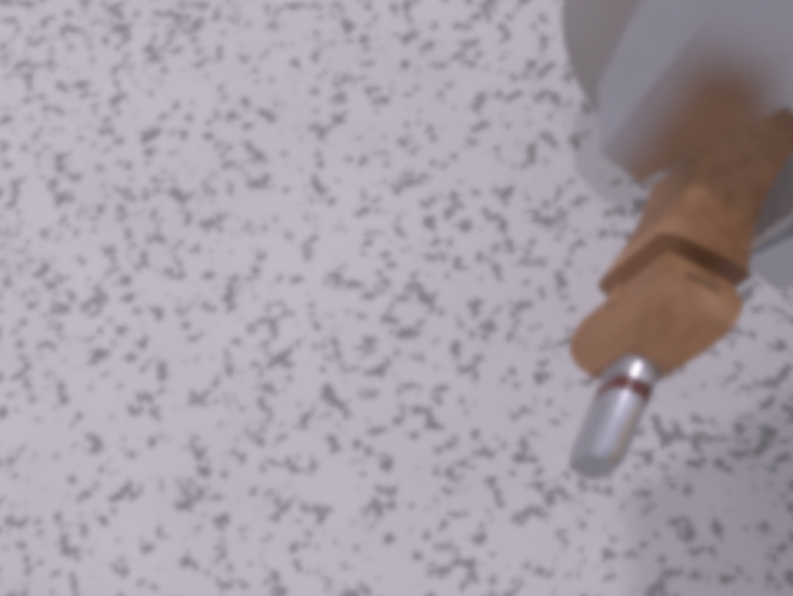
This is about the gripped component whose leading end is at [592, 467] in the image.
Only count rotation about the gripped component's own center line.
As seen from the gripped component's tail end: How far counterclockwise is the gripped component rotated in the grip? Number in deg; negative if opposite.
-20
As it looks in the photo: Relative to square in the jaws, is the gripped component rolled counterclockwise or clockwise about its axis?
counterclockwise
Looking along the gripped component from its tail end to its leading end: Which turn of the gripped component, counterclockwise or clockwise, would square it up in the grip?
counterclockwise
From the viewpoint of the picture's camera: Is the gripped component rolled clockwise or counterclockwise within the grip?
counterclockwise
